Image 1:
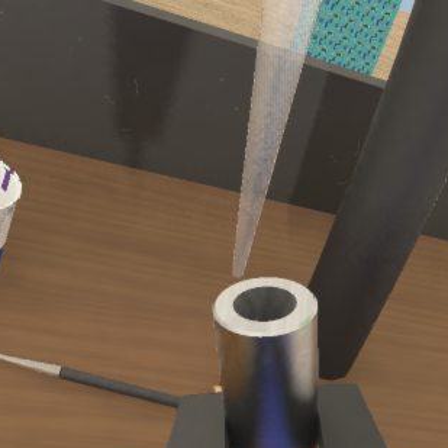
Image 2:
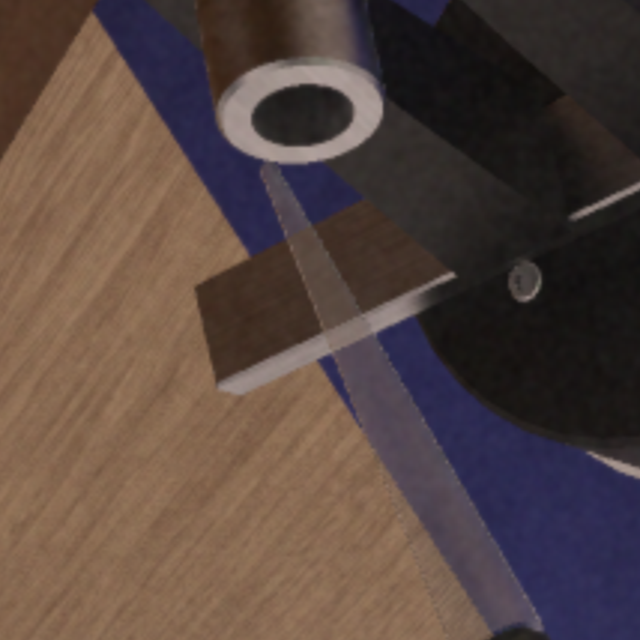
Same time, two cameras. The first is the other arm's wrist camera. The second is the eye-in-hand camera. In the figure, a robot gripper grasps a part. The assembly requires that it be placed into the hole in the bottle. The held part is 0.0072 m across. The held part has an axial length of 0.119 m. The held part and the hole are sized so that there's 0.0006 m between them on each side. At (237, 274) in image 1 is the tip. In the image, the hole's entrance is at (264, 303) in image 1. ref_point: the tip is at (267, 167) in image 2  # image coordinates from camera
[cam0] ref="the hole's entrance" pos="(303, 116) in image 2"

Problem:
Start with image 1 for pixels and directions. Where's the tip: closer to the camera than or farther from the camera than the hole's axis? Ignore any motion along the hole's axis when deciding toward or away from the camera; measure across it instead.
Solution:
Farther

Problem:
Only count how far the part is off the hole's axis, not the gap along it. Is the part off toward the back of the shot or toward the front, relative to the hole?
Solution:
Toward the back

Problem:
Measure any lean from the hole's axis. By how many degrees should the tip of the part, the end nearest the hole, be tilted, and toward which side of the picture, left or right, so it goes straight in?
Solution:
14° to the right

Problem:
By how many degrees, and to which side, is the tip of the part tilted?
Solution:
14° to the left

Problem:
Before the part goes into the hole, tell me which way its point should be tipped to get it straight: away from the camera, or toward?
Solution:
Toward

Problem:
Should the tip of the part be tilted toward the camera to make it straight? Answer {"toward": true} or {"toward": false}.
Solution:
{"toward": true}

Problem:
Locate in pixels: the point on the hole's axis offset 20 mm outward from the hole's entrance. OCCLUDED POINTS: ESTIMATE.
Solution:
(255, 149)

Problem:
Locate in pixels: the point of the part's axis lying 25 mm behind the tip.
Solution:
(277, 72)

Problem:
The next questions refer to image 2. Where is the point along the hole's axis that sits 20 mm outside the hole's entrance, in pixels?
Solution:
(348, 347)

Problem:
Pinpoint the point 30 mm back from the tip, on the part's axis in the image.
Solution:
(421, 482)

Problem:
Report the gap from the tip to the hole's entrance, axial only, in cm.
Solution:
0.36 cm

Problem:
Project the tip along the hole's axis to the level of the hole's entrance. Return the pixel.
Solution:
(259, 126)

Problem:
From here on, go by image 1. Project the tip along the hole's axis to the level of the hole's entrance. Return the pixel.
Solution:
(239, 298)
